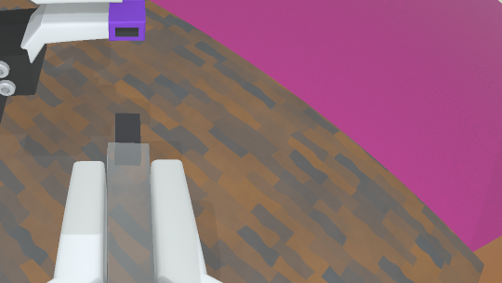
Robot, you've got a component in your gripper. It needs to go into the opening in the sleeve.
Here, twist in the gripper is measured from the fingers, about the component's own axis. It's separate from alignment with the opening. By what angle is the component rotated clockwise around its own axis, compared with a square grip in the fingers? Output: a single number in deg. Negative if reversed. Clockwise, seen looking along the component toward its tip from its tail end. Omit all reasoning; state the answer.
+5.0

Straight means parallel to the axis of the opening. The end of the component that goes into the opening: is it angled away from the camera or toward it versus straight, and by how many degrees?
Toward the camera, 2.6°

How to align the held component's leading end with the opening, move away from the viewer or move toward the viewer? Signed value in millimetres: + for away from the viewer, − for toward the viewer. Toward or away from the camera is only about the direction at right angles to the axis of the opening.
-4
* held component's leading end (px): (127, 116)
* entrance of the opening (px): (126, 32)
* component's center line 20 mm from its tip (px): (128, 202)
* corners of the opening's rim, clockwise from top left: (115, 27), (138, 27), (138, 36), (115, 36)
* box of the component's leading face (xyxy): [114, 112, 139, 120]
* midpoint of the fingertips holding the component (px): (128, 185)
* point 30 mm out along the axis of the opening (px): (127, 128)
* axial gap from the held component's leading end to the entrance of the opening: 24 mm
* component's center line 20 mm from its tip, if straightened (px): (128, 200)
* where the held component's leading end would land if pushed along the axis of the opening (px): (126, 43)
